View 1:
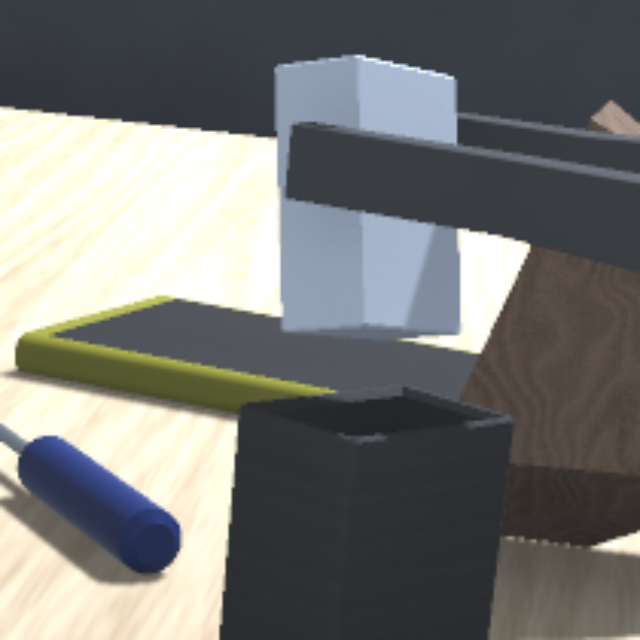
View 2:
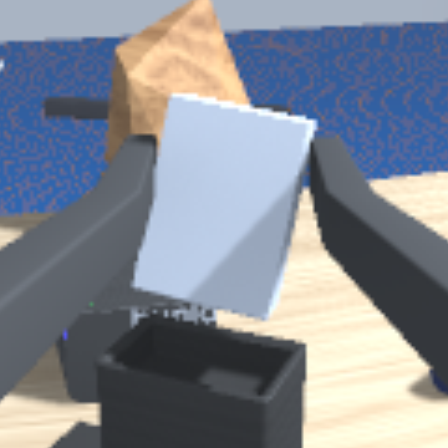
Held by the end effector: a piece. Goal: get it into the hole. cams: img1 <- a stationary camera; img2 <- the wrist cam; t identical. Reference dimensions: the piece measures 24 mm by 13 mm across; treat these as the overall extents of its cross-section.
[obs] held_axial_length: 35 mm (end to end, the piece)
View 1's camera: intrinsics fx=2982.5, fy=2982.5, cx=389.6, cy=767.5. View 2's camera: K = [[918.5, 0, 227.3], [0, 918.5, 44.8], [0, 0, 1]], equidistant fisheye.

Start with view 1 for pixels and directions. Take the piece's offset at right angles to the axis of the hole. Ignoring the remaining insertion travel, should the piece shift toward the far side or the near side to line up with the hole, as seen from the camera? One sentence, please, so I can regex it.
It should shift toward the near side.
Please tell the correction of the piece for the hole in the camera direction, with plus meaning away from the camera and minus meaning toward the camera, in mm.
-1.4 mm
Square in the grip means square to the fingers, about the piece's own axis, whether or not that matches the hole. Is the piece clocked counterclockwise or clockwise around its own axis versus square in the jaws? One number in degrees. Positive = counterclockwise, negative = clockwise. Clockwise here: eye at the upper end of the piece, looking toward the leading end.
-11
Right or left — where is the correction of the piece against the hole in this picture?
Right
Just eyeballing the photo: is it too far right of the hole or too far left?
It's too far left.
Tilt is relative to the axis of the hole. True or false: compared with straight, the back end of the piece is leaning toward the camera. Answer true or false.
false
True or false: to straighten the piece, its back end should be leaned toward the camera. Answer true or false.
true
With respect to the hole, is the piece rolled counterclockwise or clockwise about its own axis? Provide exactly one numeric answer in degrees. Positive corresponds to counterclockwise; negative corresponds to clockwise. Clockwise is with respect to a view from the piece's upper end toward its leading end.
10
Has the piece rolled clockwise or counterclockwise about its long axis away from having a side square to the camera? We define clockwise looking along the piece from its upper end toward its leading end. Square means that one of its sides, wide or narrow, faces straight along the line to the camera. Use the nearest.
clockwise
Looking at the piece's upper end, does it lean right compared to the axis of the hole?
no
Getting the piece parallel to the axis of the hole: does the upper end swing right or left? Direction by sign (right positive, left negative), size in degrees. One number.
7
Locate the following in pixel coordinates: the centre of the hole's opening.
(378, 410)
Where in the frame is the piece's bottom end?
(373, 333)
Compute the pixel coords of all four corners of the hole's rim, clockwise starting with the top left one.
(258, 405), (403, 388), (496, 416), (352, 435)
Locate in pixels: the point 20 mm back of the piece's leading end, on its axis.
(369, 182)
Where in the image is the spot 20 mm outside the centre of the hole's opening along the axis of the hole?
(394, 263)
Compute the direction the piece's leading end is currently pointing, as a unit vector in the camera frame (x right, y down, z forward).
[0.02, 1.00, 0.07]
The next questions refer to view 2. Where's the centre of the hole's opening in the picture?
(202, 352)
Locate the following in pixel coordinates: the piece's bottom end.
(206, 297)
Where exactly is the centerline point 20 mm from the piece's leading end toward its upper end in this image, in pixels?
(228, 189)
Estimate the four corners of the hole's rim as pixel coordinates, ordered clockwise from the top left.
(109, 358), (153, 318), (293, 345), (260, 392)
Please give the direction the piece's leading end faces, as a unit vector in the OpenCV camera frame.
[-0.20, 0.98, -0.03]
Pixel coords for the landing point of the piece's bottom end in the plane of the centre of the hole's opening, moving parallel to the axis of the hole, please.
(206, 346)
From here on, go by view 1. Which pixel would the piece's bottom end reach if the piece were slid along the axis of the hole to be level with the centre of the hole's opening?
(365, 407)
